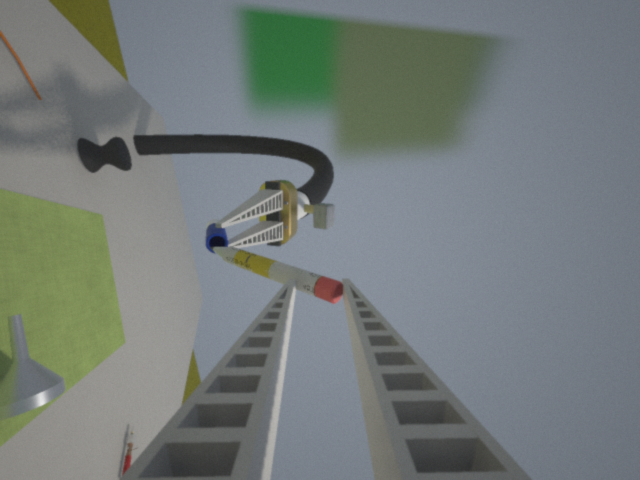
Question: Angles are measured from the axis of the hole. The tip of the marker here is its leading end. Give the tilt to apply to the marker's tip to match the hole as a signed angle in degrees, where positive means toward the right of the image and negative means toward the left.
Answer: +31.2°

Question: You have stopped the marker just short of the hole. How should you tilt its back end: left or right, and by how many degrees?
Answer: Left, 31.2°

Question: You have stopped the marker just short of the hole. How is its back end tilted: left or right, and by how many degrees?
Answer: Right, 31.2°

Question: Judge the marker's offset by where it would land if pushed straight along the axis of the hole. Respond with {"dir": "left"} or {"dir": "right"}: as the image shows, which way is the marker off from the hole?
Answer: {"dir": "left"}

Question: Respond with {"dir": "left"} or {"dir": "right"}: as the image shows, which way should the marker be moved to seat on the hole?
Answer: {"dir": "right"}
